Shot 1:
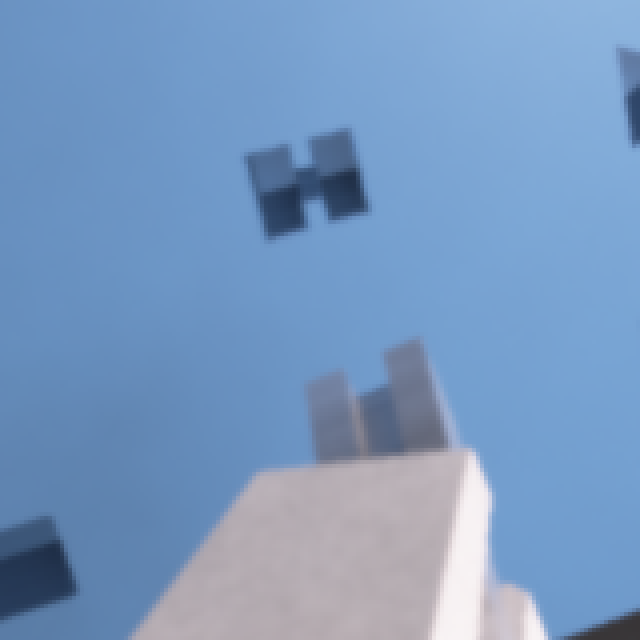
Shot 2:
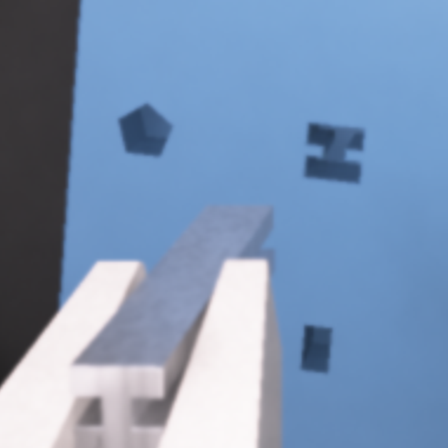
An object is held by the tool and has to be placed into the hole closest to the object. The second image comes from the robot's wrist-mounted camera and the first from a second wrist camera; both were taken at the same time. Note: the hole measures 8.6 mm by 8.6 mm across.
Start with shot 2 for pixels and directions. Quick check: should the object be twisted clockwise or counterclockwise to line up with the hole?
clockwise
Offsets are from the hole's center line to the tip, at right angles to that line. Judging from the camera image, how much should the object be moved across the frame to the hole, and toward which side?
3.3 mm toward the right
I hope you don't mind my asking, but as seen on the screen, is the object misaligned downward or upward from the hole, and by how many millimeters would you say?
Upward, 2.6 mm
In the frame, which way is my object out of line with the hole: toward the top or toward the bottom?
top
